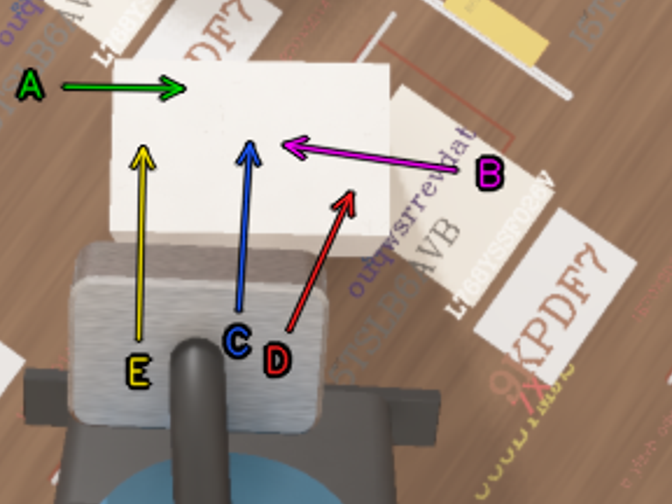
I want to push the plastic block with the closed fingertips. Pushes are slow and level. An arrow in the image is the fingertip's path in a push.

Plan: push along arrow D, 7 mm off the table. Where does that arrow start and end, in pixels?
From (289, 330) to (350, 194)

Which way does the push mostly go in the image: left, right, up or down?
up

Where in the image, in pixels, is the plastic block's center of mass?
(249, 162)

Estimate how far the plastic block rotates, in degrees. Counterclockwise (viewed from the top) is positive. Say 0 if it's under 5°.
25
